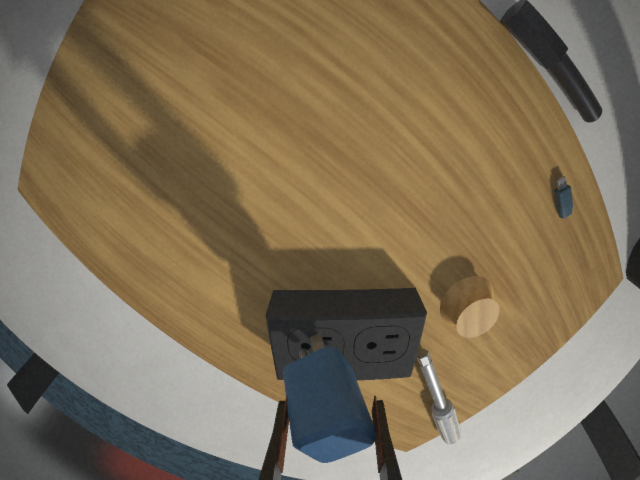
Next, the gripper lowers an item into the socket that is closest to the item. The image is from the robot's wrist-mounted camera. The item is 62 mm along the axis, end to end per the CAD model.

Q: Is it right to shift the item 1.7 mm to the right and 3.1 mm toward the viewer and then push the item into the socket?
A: No. That move goes the wrong way. Tilt the item's back end 11.9° to the left, pivoting on its tip. Twist it 25.9° clockwise, as seen from its back end. Shift the item 1.7 mm to the right and 3.1 mm away from the viewer. Then guide it straight in.
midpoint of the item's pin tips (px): [312, 346]
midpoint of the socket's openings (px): [315, 346]
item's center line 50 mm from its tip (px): [331, 423]
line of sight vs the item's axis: 44.0°
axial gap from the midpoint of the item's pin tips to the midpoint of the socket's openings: 3.1 mm
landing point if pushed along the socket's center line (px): [312, 342]
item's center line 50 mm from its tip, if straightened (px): [306, 425]
